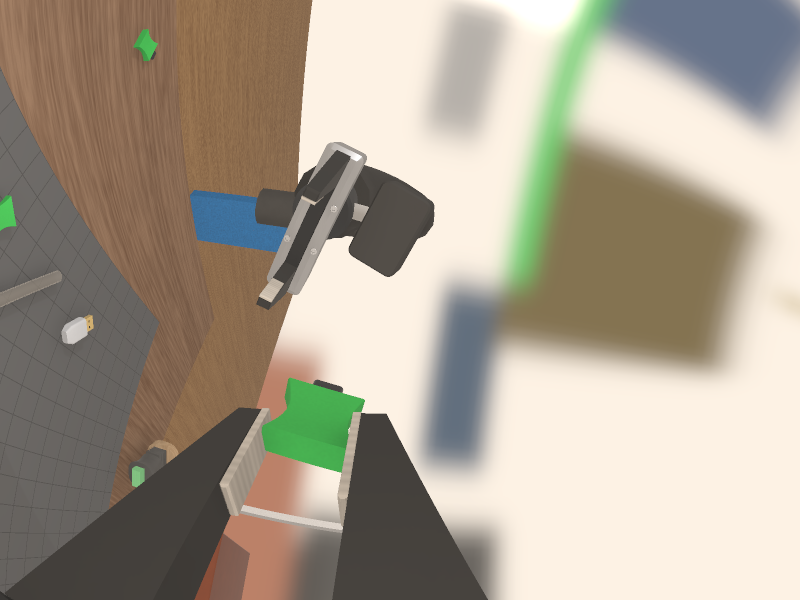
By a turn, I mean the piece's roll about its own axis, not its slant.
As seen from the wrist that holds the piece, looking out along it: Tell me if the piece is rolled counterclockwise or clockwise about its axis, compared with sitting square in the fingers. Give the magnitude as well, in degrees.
Clockwise, 17°
